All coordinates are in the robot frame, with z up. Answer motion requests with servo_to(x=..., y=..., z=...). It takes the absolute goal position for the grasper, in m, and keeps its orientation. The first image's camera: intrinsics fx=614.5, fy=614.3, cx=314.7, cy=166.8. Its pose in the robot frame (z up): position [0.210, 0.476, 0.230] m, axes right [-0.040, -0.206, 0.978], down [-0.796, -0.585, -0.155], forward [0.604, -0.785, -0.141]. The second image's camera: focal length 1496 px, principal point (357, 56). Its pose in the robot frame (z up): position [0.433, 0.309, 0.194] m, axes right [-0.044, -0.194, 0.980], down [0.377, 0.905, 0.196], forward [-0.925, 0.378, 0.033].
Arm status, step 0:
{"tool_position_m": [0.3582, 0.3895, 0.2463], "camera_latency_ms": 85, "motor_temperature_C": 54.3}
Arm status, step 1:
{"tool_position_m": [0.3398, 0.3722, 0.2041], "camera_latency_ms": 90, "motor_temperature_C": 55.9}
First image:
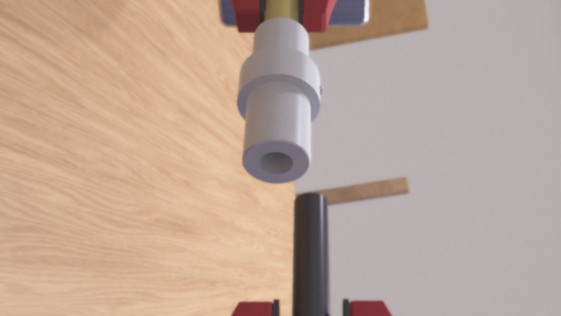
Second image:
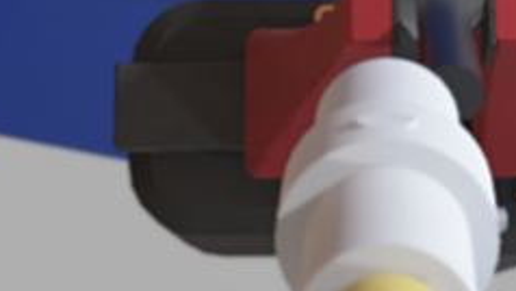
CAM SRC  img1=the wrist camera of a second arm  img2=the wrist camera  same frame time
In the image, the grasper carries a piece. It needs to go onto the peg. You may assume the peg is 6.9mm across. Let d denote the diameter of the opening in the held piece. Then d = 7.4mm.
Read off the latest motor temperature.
55.9 C
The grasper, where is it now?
[0.3398, 0.3722, 0.2041]
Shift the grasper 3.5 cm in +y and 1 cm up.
servo_to(x=0.3398, y=0.4072, z=0.2141)
